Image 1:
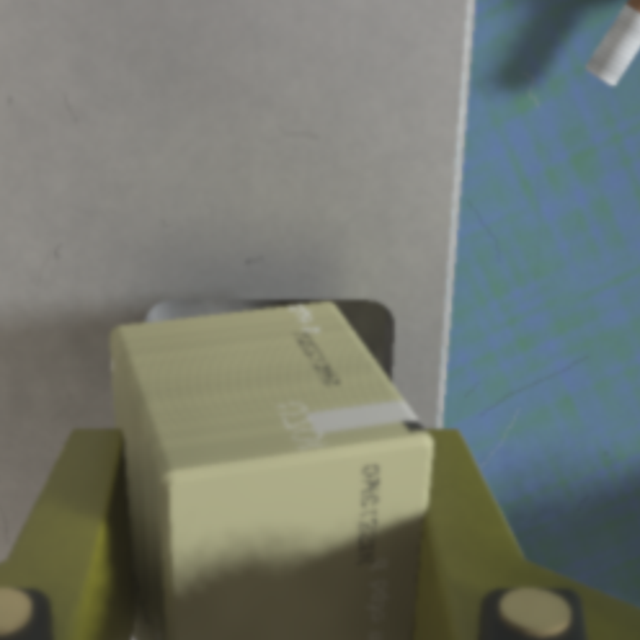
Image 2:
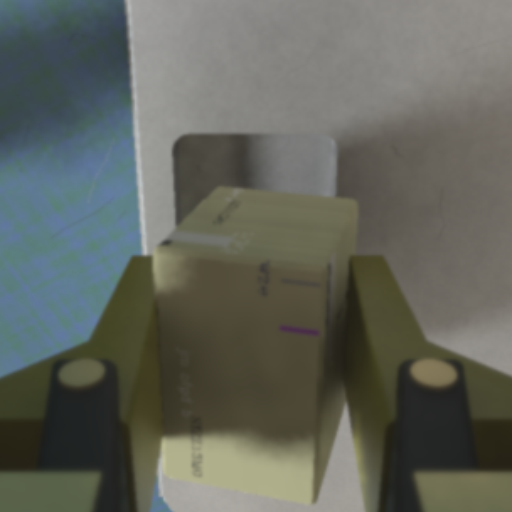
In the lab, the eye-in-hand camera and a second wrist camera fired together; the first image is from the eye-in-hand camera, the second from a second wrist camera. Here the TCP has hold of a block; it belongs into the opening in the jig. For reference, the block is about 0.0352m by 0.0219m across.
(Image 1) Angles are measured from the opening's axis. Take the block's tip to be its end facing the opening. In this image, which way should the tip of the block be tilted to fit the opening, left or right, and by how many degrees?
Right, 15 degrees
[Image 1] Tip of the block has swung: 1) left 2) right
1
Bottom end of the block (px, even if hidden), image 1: (225, 466)
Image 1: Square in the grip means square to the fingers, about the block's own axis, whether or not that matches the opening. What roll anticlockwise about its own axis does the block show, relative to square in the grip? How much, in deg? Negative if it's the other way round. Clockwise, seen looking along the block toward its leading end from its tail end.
0
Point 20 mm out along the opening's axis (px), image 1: (270, 573)
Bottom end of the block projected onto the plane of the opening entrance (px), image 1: (228, 427)
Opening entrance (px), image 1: (269, 464)
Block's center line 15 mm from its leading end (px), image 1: (264, 556)
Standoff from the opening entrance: 8.2 mm
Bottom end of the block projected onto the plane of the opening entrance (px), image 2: (282, 272)
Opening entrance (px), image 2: (254, 247)
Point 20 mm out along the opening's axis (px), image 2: (254, 309)
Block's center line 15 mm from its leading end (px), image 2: (258, 343)
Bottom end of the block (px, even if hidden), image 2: (283, 297)
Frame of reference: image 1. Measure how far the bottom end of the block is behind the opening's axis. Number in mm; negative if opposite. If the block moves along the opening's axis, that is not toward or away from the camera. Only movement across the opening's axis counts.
-4.6
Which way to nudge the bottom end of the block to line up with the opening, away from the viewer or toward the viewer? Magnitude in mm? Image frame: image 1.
4.6 mm away
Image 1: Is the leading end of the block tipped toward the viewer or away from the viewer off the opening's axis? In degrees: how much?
3° toward
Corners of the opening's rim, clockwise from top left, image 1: (143, 299), (396, 299), (379, 608), (159, 608)
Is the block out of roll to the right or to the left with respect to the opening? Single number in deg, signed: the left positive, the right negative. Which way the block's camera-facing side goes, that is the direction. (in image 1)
0
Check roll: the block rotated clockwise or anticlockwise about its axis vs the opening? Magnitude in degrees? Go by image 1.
0°
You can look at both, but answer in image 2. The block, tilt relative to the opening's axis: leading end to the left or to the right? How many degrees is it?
15° right
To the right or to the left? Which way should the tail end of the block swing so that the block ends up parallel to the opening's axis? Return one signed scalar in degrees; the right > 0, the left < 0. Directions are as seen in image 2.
+15
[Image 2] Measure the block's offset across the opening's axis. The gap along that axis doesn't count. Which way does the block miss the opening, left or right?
right
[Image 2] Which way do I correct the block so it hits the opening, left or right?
left
